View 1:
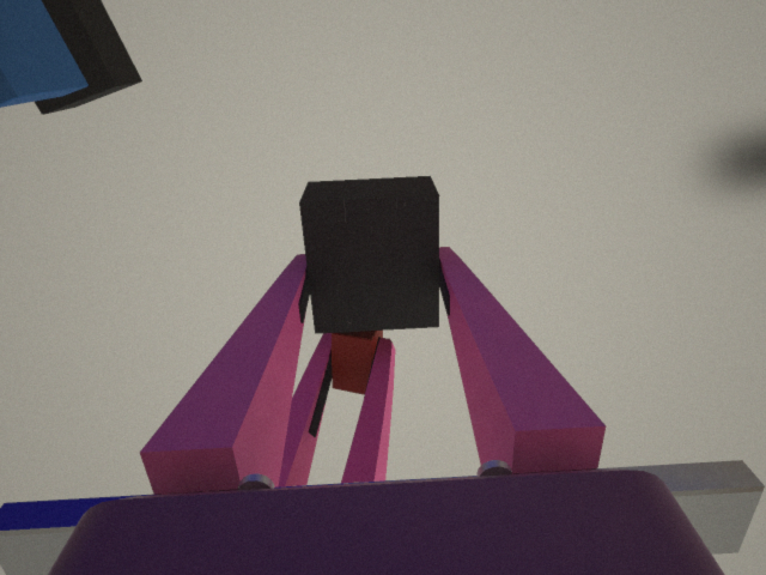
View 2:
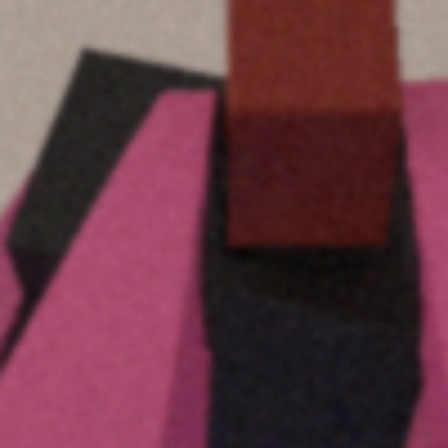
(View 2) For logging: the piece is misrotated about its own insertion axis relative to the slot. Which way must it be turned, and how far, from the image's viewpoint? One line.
clockwise 18 degrees
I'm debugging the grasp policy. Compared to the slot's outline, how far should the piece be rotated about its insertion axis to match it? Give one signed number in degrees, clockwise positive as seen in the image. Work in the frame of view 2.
18°
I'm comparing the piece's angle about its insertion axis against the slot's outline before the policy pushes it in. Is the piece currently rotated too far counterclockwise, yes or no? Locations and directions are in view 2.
Yes.
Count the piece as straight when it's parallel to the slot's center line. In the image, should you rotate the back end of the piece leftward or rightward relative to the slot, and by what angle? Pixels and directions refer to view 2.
Leftward, 4°
